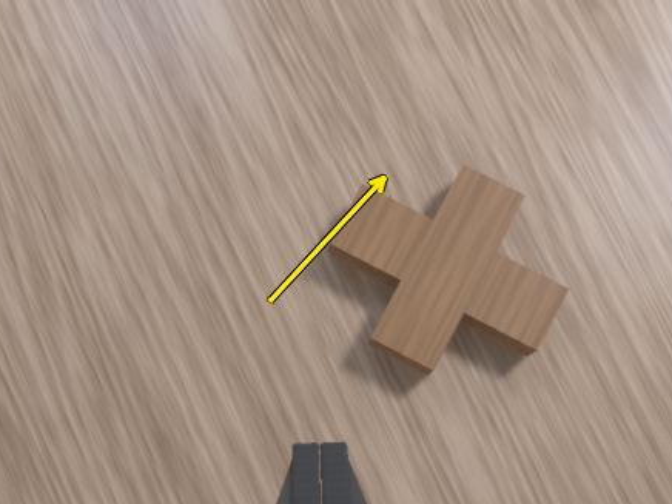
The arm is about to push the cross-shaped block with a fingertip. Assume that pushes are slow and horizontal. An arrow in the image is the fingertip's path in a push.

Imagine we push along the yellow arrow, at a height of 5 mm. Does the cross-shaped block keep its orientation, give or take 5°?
No
